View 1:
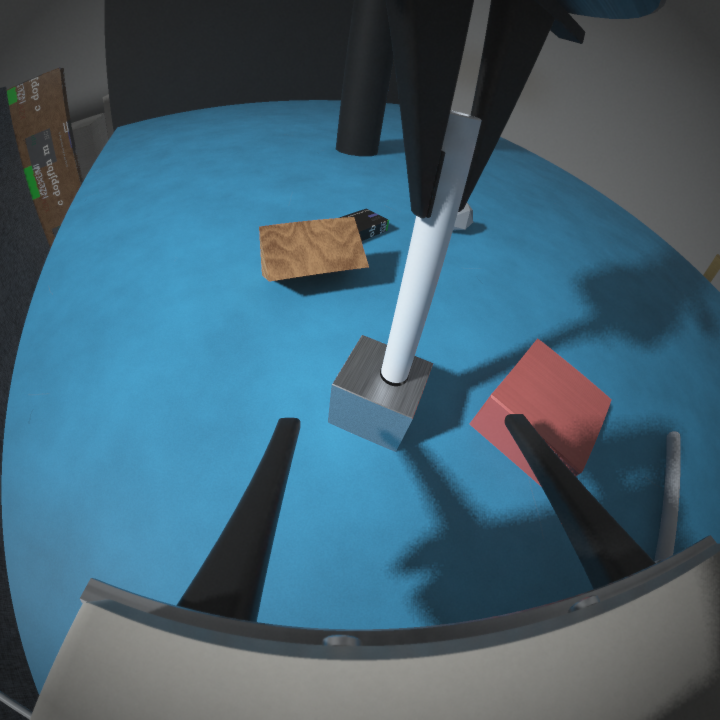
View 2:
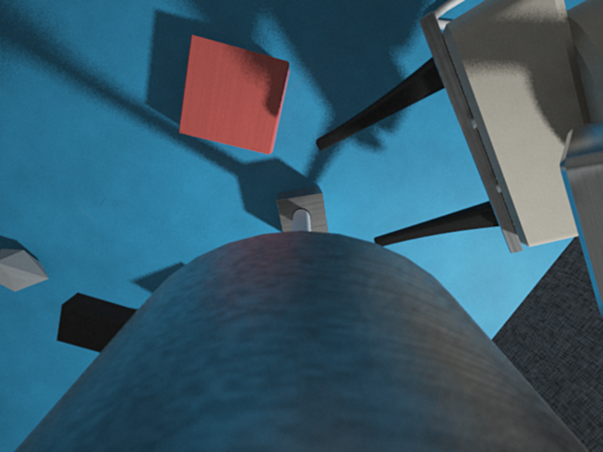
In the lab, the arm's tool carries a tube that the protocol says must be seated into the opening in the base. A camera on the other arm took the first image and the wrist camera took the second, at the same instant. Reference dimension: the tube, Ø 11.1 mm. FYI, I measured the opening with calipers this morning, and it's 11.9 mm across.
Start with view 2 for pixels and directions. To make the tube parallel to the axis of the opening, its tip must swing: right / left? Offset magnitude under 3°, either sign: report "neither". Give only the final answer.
neither
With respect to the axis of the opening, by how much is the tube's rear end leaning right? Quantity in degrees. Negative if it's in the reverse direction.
-2
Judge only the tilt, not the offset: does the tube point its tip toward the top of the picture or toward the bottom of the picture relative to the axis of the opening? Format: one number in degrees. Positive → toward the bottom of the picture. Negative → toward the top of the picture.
-2
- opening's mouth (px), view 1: (394, 374)
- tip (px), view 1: (394, 372)
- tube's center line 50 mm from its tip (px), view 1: (423, 267)
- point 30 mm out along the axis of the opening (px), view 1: (411, 321)
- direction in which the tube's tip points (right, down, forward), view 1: [-0.11, 0.69, 0.72]
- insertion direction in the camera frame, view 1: [-0.12, 0.65, 0.75]
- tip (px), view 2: (301, 217)
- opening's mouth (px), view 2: (301, 216)
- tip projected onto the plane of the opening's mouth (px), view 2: (301, 216)
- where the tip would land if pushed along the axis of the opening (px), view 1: (394, 374)
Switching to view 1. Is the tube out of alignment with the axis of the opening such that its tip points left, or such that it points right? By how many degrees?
right, 2°
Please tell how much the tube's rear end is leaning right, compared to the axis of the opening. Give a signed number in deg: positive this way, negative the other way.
-2
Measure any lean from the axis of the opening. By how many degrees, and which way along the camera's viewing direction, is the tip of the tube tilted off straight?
2° toward the camera
